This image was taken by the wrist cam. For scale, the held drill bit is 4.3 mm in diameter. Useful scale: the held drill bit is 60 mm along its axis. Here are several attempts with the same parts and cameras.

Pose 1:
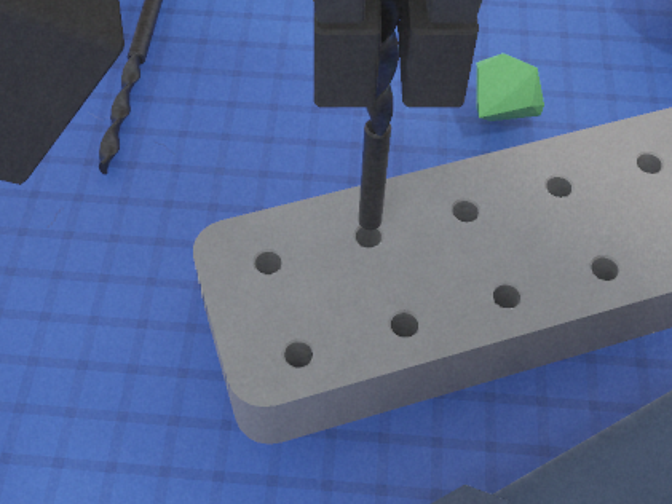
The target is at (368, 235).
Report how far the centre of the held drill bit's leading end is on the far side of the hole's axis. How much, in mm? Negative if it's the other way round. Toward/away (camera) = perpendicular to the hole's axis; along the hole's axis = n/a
0.0
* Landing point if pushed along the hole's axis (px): (368, 235)
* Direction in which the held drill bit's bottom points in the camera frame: [0.00, 0.53, 0.85]

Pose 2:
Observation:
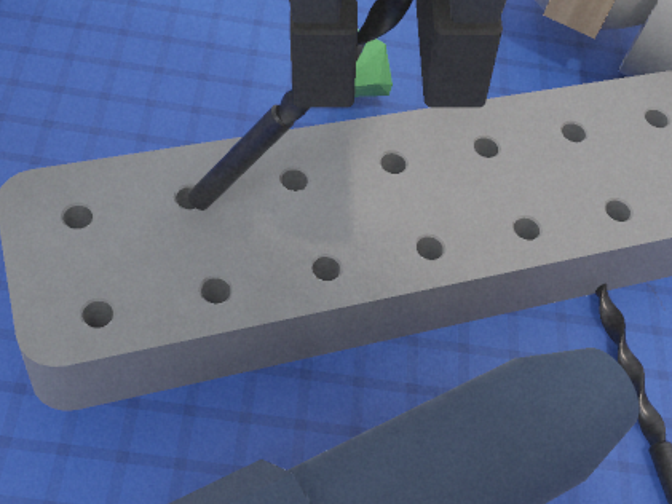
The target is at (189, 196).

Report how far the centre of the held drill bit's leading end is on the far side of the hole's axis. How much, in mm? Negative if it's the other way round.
-2.6
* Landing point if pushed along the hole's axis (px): (197, 208)
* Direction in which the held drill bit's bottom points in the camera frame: [-0.59, 0.46, 0.66]

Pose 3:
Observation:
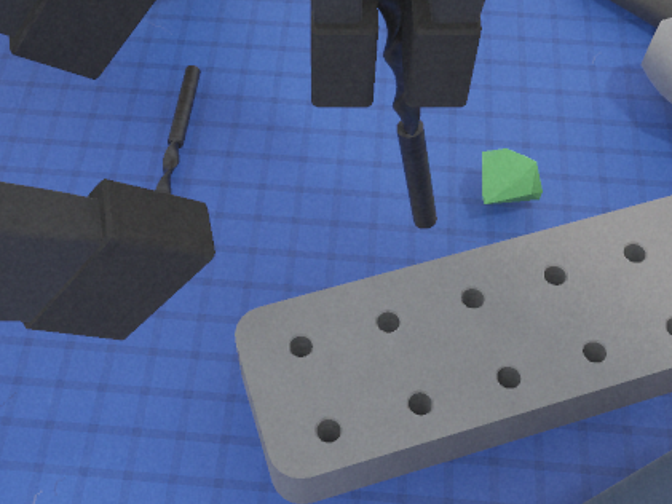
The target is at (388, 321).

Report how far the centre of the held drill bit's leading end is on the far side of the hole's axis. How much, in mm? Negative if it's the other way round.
3.1
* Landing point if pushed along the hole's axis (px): (408, 311)
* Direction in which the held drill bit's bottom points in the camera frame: [0.19, 0.53, 0.83]

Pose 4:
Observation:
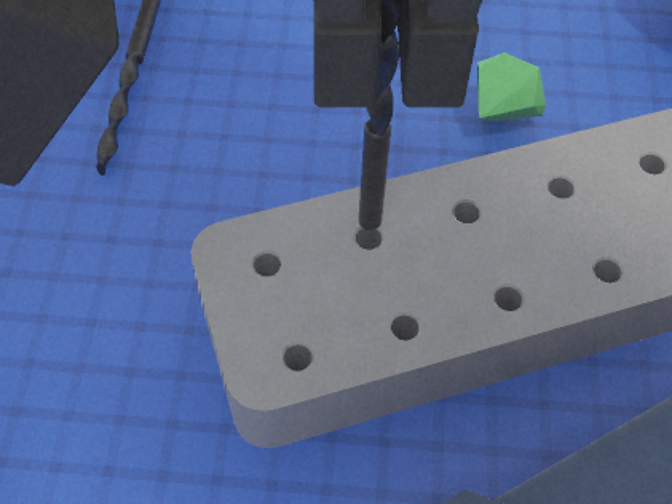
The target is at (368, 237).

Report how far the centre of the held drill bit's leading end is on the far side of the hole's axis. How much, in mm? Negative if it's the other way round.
1.3
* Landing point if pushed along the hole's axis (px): (369, 231)
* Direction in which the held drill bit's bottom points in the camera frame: [0.00, 0.53, 0.85]

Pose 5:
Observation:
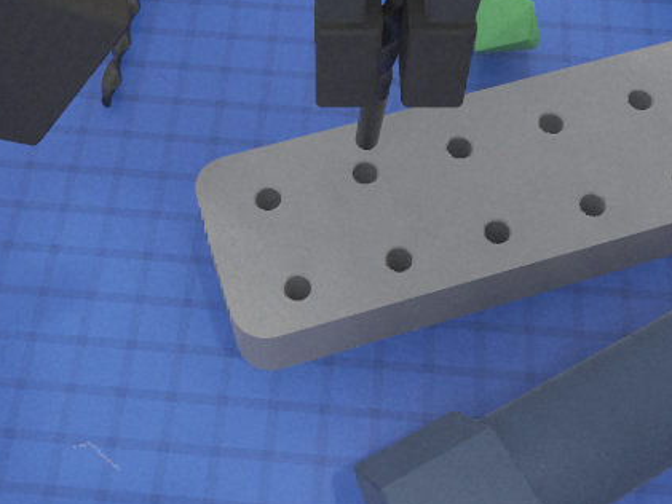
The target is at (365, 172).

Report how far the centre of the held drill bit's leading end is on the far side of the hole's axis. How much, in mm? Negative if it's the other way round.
3.5
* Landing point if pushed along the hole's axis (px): (365, 156)
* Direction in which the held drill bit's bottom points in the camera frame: [-0.01, 0.19, 0.98]

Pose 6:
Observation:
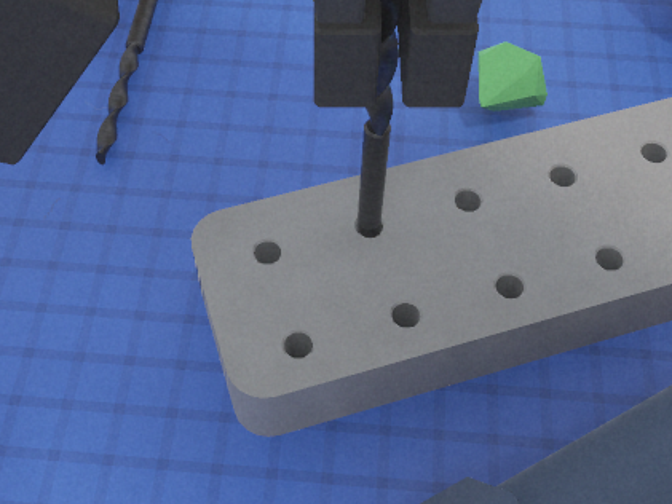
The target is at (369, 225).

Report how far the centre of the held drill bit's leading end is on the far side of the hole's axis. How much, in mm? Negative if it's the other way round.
-0.2
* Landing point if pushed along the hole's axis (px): (368, 225)
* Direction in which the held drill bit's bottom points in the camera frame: [0.00, 0.53, 0.85]

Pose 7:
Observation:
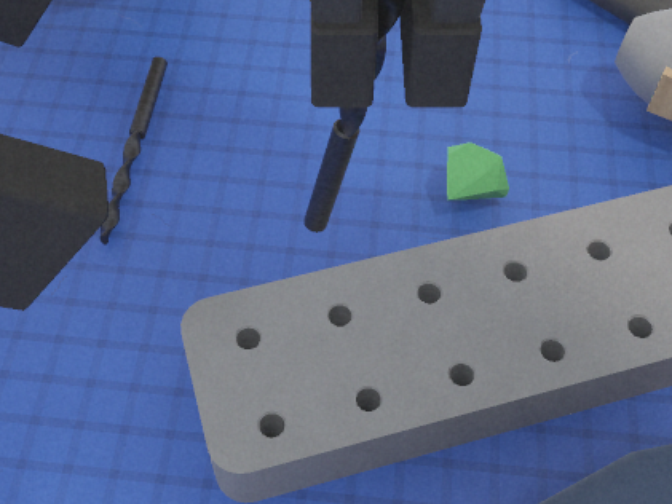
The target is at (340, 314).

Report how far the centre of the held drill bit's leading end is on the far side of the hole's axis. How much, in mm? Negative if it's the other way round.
2.5
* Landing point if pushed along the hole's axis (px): (315, 303)
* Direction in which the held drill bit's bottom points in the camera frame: [-0.19, 0.54, 0.82]

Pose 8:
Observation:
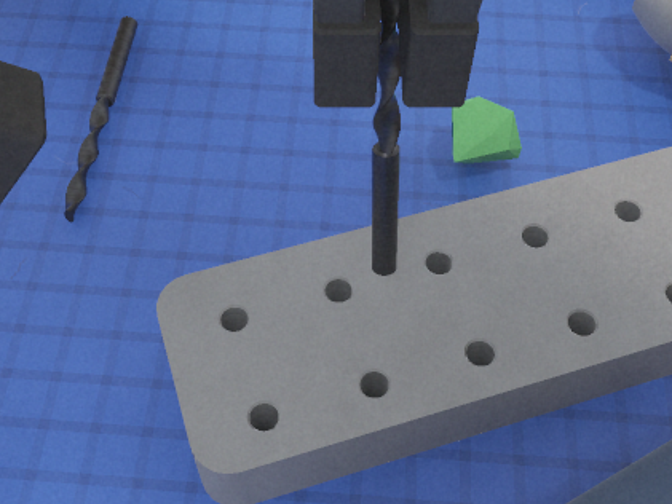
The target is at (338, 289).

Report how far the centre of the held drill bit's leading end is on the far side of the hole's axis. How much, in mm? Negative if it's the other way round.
1.0
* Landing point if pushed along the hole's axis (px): (381, 288)
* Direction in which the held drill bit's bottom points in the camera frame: [0.04, 0.72, 0.69]
